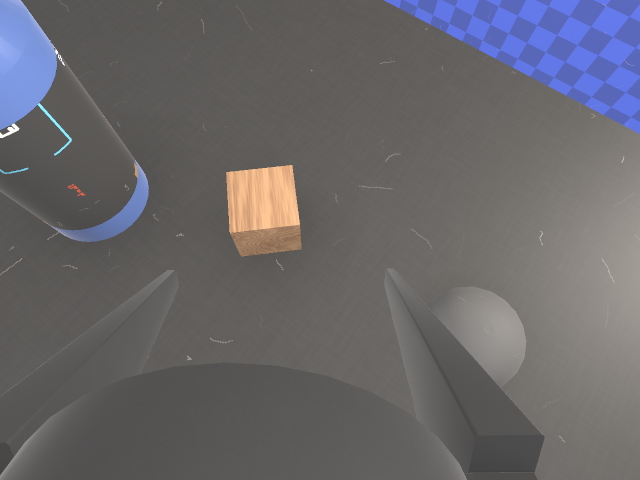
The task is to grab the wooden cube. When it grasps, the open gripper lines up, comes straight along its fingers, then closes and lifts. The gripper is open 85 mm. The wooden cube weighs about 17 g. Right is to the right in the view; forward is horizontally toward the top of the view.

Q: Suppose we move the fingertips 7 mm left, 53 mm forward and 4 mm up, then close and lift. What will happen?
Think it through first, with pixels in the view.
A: Open fingertips: (174, 161) and (364, 161)
Their height above the table: 37 mm
Way in: clear.
Between the pads: nothing. They close 5 mm short of it.
Answer: The fingers miss it, and close on air.

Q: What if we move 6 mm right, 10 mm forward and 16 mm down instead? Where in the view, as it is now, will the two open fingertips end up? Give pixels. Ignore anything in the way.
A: (203, 267) and (390, 266)

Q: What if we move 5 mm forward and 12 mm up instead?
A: (170, 257) and (389, 256)
